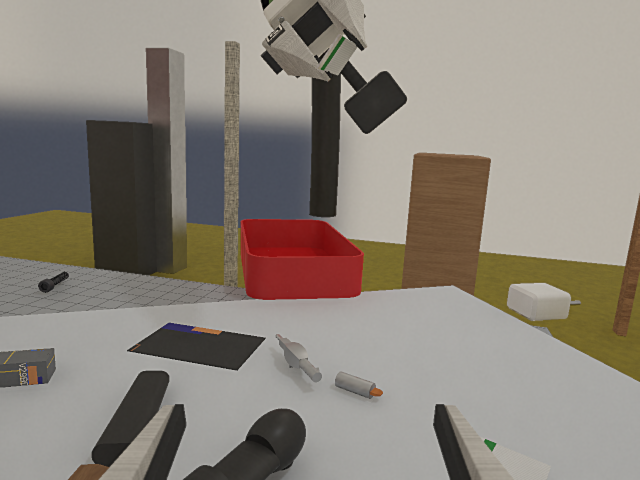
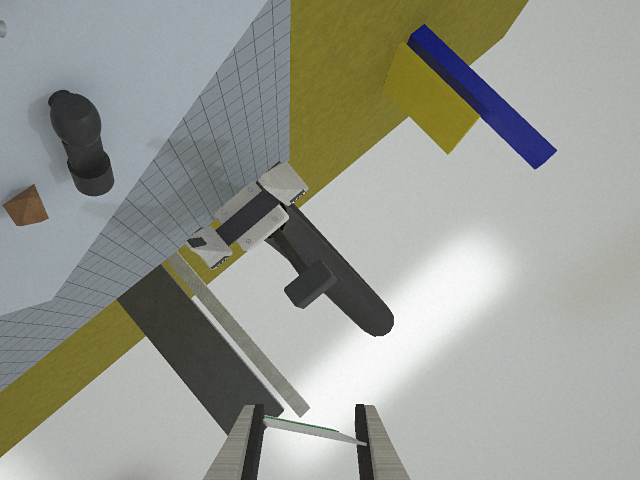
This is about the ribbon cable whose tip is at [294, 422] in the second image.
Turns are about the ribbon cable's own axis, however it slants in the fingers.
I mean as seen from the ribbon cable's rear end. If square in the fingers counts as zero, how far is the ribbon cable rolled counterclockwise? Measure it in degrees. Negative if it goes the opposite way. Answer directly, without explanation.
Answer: -11
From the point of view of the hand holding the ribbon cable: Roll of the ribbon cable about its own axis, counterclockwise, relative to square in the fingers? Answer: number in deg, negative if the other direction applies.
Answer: -11
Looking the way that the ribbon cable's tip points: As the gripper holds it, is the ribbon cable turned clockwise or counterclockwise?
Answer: clockwise
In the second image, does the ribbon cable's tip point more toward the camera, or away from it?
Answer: away
